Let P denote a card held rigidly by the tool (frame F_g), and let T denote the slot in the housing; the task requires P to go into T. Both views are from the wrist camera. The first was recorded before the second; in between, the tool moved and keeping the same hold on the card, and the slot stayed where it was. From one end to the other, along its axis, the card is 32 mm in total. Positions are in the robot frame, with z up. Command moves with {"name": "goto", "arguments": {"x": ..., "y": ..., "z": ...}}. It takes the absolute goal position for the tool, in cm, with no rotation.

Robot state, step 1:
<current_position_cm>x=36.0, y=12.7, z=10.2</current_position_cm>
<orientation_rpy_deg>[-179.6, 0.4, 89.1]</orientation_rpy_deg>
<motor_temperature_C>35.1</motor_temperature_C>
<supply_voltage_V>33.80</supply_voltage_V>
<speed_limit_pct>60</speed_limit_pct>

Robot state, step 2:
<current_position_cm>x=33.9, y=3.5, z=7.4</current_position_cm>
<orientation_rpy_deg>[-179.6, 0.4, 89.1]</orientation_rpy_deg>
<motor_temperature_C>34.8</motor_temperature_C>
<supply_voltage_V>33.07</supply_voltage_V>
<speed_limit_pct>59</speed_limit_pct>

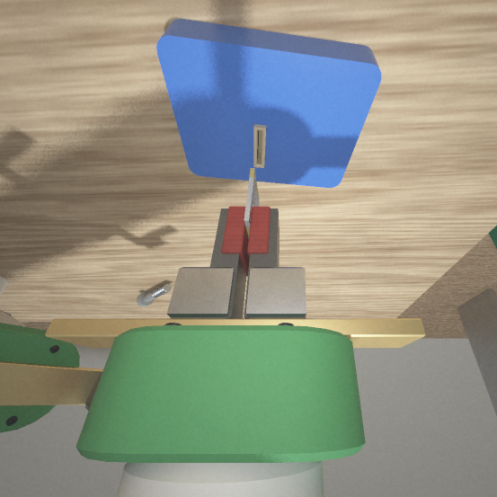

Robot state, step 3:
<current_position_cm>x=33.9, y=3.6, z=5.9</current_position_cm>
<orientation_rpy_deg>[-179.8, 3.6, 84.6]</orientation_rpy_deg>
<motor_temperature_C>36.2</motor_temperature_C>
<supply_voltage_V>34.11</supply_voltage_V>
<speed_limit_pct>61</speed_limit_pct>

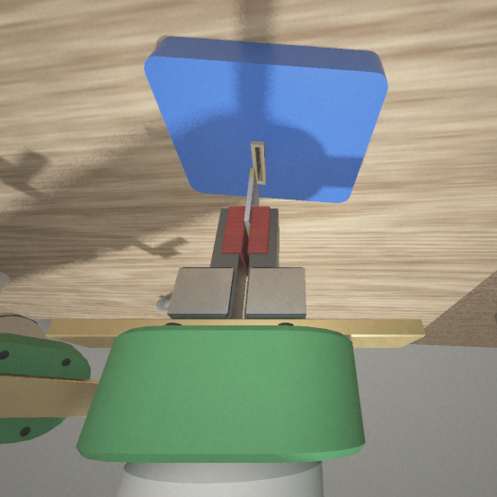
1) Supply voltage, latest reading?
34.11 V
